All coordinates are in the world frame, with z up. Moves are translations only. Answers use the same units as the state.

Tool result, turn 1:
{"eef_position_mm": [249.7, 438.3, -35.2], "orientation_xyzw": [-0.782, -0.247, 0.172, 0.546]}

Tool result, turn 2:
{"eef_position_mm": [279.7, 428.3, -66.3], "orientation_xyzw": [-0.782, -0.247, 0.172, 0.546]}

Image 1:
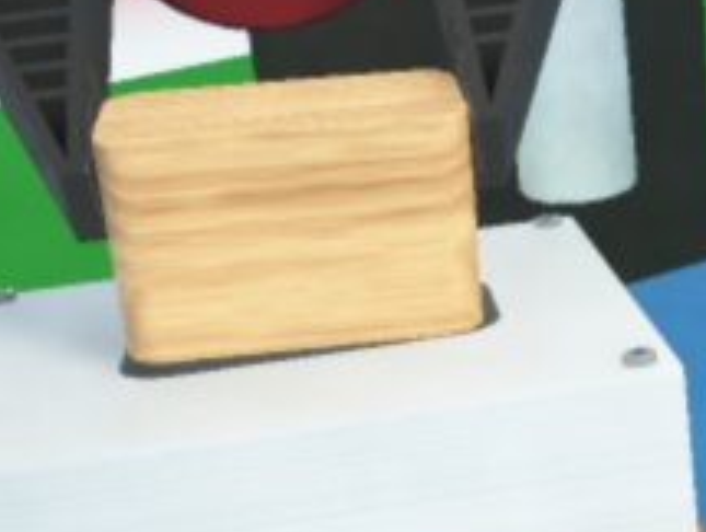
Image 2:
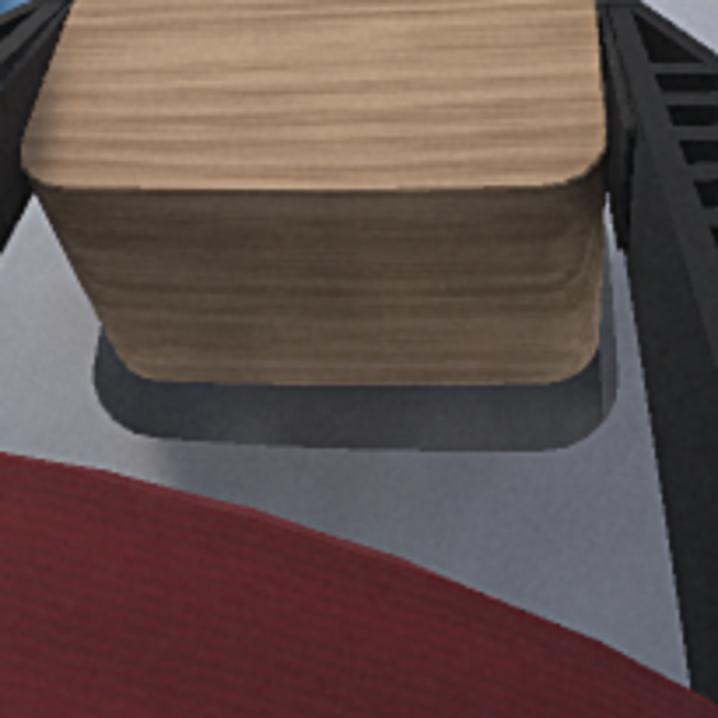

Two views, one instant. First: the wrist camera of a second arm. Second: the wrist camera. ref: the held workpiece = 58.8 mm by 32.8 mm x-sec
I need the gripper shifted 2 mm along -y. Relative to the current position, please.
[0.0, -2.0, 0.0]
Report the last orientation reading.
[-0.782, -0.247, 0.172, 0.546]
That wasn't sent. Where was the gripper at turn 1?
[249.7, 438.3, -35.2]
